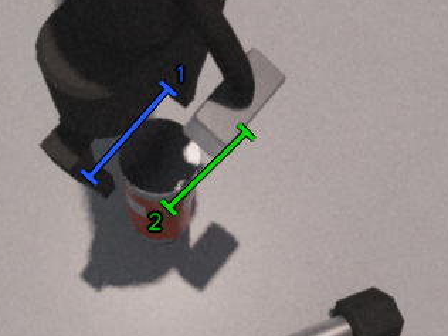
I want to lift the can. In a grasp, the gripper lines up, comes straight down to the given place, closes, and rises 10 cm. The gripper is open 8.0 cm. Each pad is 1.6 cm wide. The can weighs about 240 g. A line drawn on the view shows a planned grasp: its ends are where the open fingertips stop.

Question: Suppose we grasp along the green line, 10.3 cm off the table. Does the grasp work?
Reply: No
